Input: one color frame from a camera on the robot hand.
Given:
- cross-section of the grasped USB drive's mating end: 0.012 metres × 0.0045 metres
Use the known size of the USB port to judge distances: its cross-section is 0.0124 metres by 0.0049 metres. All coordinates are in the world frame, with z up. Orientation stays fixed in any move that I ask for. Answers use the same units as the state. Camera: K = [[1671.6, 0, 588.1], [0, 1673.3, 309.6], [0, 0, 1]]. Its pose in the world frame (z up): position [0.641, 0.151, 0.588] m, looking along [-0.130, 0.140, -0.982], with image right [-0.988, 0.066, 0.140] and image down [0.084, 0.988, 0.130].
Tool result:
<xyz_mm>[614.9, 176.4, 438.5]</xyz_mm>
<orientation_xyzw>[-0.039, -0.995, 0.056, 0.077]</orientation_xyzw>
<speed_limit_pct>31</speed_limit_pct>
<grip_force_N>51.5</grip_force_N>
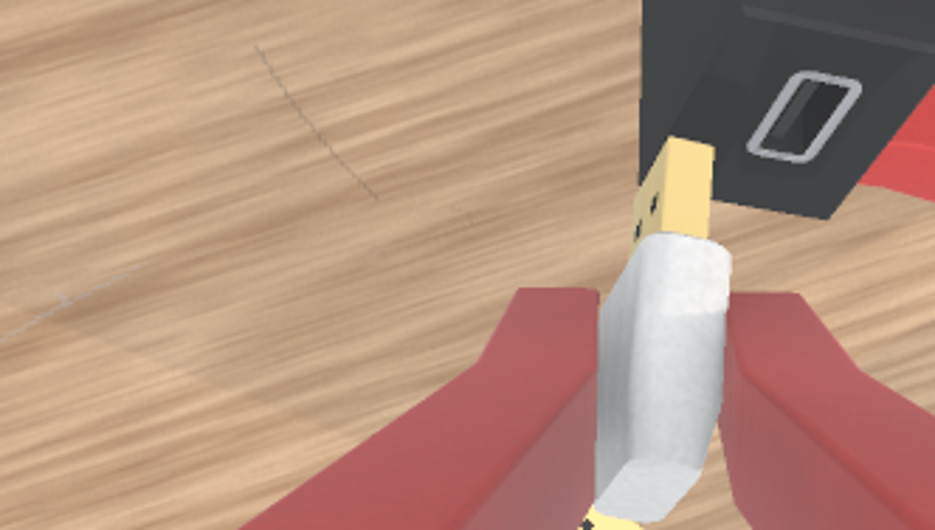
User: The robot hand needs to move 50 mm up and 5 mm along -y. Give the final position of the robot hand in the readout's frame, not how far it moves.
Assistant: [614.9, 171.4, 488.5]
